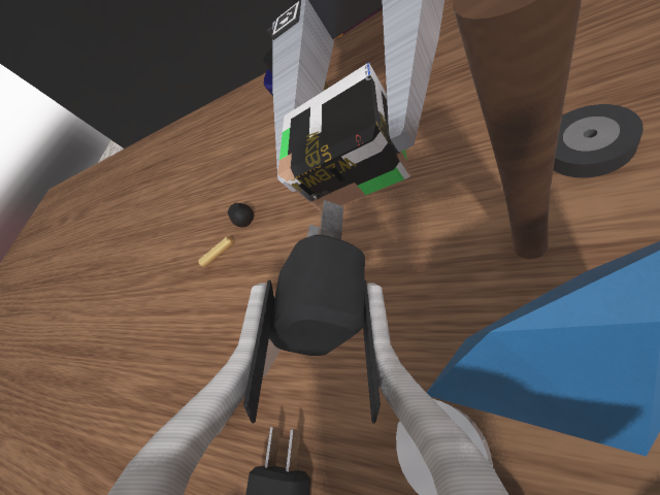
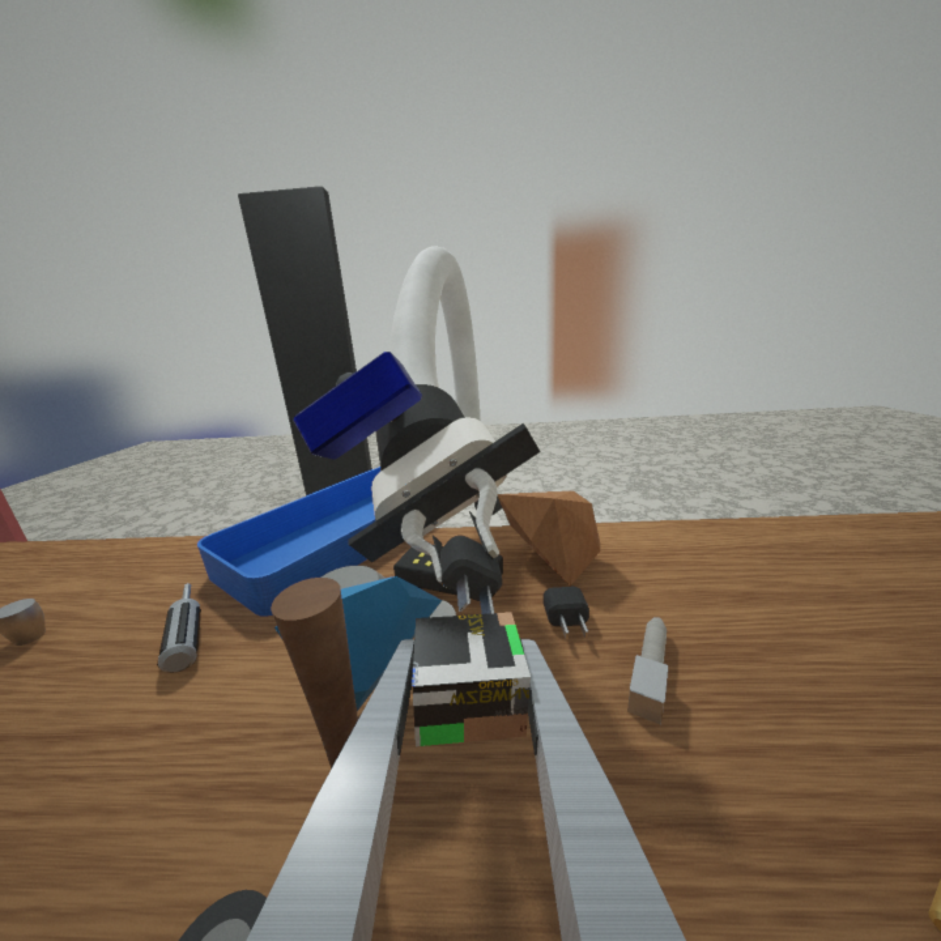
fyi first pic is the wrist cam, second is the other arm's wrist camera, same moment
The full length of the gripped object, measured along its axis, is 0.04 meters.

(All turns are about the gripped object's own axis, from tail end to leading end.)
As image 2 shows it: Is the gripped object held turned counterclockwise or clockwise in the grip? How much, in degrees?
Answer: 23 degrees counterclockwise

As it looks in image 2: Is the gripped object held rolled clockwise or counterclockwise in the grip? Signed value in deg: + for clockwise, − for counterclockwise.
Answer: -23
